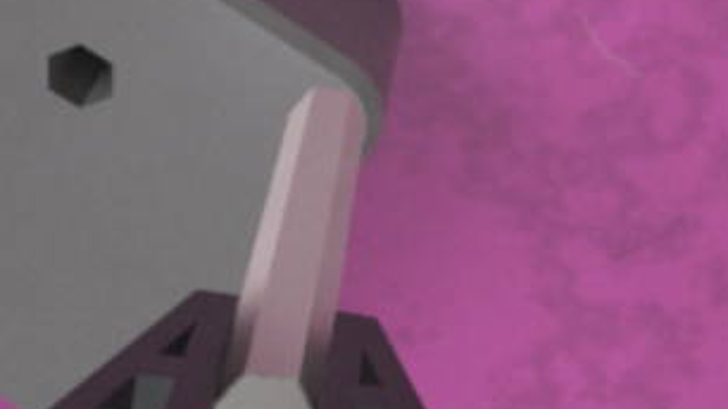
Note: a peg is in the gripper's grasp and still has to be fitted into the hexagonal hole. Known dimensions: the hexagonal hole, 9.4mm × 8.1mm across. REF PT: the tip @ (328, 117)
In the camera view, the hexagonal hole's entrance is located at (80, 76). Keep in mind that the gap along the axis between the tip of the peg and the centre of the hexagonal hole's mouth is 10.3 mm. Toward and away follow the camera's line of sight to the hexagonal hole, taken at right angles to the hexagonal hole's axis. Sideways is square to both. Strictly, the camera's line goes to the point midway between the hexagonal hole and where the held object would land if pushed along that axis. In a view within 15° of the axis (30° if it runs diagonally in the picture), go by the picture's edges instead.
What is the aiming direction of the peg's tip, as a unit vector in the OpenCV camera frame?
[-0.03, -0.34, 0.94]
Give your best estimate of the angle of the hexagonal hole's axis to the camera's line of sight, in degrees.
34
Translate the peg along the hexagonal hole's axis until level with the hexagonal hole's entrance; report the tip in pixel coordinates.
(340, 73)
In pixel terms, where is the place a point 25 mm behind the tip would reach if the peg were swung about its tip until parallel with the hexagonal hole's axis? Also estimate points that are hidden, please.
(292, 245)
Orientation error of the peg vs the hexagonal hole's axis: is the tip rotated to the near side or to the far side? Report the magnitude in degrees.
5 deg to the far side
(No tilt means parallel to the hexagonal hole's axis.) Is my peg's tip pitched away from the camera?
Yes.
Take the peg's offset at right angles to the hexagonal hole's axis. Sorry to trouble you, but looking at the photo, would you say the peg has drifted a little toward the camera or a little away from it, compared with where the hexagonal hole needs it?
toward
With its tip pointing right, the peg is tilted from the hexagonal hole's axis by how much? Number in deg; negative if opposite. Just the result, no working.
-1
